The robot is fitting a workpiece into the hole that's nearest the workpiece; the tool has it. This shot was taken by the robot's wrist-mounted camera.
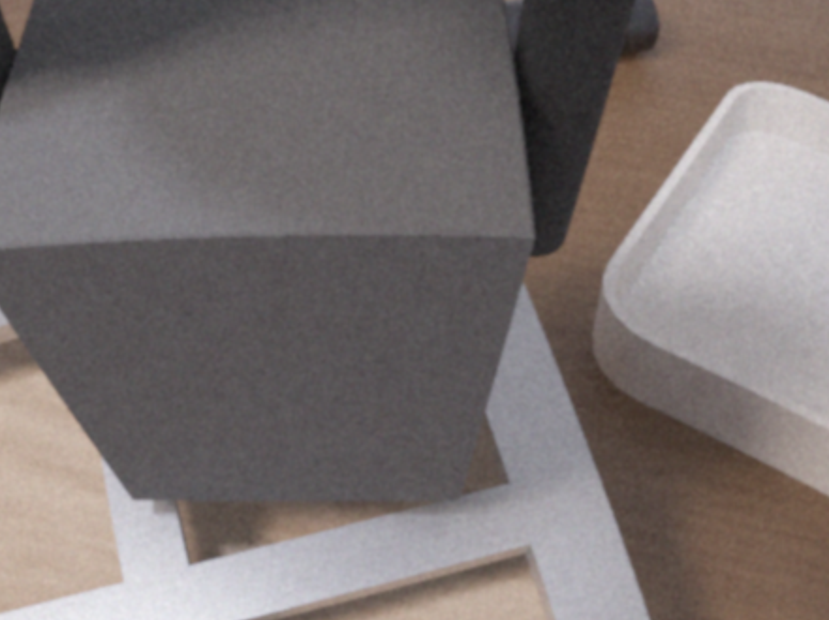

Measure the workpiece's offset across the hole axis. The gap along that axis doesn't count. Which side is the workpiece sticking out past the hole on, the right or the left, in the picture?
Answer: left
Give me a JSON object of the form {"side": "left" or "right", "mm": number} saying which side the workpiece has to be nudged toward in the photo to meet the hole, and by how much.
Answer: {"side": "right", "mm": 1.6}
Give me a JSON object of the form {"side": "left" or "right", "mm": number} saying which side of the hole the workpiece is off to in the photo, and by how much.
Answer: {"side": "left", "mm": 1.6}
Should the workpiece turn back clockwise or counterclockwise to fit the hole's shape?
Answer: counterclockwise
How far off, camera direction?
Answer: 1.0 mm too far from the camera.
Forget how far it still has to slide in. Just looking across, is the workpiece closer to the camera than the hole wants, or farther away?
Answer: farther away
